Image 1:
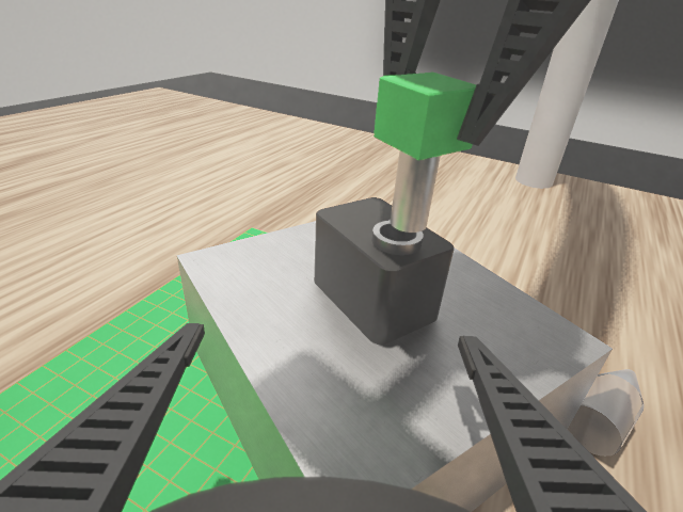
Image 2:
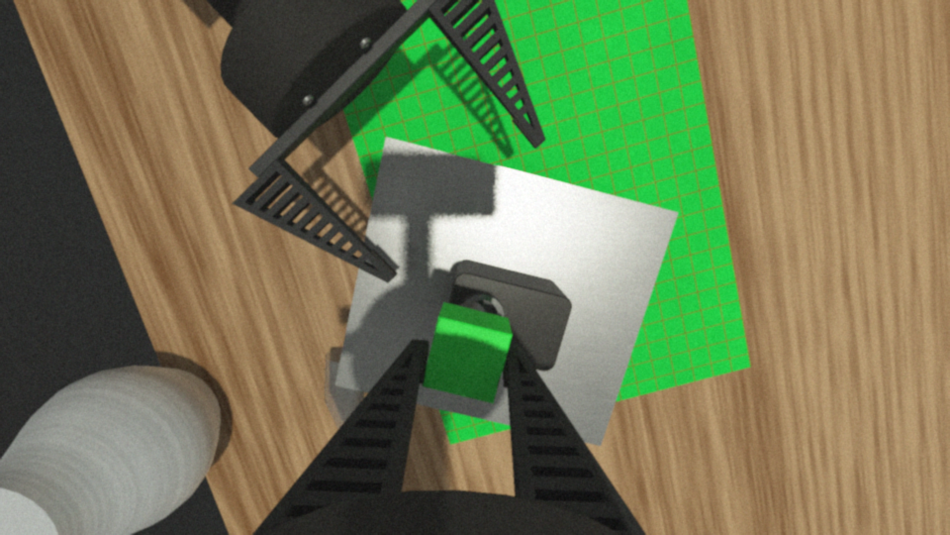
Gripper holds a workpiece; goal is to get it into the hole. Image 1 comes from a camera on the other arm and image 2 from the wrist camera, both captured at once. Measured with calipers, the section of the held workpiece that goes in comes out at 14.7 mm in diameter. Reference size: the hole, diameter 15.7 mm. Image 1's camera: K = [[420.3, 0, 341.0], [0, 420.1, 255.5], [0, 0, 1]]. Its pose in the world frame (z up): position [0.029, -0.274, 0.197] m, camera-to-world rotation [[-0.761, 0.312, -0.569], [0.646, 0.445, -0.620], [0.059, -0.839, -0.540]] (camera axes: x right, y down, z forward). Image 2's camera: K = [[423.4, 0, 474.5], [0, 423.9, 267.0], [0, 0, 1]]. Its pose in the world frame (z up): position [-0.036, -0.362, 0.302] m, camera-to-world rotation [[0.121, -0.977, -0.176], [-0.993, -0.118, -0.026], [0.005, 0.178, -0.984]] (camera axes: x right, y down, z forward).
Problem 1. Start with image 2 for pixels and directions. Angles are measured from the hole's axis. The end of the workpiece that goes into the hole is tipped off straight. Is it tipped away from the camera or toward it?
away

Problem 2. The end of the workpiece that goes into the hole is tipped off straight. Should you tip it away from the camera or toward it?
toward

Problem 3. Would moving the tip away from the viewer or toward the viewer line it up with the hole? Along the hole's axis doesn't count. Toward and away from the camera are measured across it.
Away

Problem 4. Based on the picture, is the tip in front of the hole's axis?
Yes
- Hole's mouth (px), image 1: (398, 232)
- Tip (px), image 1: (408, 222)
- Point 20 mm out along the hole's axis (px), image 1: (404, 187)
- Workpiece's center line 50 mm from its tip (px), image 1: (429, 92)
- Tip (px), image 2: (470, 317)
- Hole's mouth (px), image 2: (481, 316)
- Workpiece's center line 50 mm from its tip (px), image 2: (466, 357)
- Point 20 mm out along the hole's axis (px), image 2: (482, 330)
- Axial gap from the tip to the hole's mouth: 7 mm
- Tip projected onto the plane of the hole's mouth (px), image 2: (470, 312)
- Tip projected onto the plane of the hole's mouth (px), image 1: (405, 238)

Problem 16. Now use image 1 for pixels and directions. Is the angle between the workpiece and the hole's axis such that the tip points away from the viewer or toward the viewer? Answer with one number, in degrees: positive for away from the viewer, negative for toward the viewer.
2

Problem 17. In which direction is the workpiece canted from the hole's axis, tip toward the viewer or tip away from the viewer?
Away
